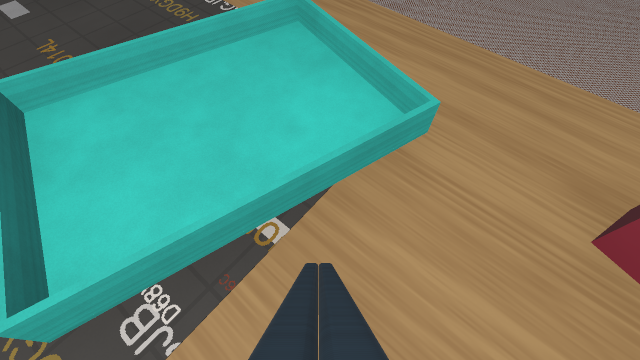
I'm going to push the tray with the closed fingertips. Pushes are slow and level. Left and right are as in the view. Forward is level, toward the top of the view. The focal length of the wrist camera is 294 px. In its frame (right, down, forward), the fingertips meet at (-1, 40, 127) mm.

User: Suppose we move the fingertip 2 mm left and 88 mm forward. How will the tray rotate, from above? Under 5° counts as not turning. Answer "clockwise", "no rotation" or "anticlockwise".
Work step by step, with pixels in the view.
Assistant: The push goes from (318, 273) to (315, 124).
In the view, it goes mostly up.
The center of mass is at (217, 116). Projected to the push's height, it's at (214, 109).
The push's line passes right of the center of mass.
Pushing up, right of the center of mass, turns it counterclockwise.
Answer: anticlockwise

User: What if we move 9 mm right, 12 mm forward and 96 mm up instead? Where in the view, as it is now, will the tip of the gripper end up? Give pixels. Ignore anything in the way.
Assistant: (369, 52)

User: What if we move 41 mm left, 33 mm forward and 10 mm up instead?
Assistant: (231, 194)

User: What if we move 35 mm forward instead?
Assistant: (318, 201)

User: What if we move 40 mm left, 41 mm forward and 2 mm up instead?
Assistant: (238, 190)

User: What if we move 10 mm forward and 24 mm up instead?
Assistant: (318, 228)
